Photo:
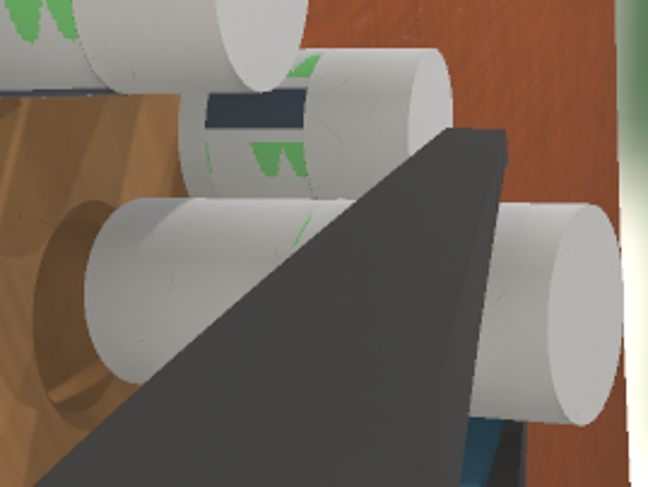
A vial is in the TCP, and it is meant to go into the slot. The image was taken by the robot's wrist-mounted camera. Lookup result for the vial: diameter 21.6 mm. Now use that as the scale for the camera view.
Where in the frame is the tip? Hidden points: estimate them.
(139, 290)
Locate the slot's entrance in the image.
(94, 315)
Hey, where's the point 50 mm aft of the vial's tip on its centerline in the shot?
(521, 311)
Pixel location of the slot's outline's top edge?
(98, 218)
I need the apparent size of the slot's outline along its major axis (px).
195 px
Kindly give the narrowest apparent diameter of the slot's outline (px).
97 px
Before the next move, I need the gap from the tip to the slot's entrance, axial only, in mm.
3.6 mm
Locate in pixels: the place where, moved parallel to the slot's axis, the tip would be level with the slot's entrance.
(113, 289)
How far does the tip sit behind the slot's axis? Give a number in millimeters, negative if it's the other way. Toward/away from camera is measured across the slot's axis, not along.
4.3
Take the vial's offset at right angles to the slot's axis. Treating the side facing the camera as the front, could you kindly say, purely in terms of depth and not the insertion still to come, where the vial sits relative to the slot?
Behind it
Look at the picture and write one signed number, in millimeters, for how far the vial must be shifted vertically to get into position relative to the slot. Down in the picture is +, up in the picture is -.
+3.1 mm
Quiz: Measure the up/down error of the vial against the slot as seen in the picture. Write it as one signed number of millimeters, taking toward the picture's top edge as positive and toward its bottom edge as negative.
+3.1 mm
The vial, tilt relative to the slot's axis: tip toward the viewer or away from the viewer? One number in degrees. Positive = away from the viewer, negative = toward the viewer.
11
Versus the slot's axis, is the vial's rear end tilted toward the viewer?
yes
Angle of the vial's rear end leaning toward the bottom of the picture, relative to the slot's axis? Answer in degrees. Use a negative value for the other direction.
1
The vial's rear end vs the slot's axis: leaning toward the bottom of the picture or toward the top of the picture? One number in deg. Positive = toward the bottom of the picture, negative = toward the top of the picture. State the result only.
1
